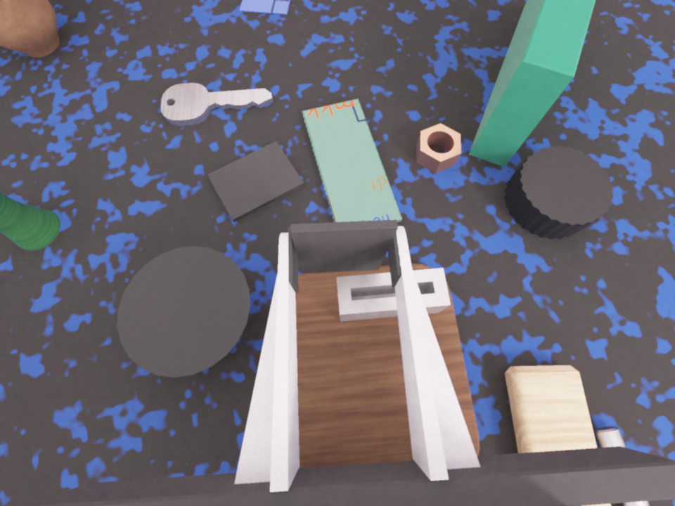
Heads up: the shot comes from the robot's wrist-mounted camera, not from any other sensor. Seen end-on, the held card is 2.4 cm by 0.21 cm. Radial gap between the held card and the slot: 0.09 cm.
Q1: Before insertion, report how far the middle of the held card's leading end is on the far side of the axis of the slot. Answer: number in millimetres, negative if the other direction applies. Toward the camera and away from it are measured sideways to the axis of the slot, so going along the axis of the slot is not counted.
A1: 3

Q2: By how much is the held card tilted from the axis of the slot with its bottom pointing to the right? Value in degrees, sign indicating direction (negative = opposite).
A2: -2

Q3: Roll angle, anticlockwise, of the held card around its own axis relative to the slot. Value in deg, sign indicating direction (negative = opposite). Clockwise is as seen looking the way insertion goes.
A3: -1

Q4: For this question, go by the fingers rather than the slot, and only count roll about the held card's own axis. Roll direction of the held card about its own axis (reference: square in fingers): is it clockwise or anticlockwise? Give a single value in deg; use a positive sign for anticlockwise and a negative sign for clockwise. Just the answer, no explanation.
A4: 0

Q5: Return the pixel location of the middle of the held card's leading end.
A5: (340, 268)

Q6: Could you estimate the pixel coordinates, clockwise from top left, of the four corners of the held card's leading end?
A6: (301, 267), (378, 263), (378, 270), (301, 273)

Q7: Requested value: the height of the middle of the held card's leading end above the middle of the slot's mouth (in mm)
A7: 1 mm

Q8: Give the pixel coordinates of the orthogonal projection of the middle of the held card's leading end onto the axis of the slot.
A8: (392, 290)

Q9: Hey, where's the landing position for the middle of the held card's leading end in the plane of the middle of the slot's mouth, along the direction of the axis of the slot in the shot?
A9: (340, 269)
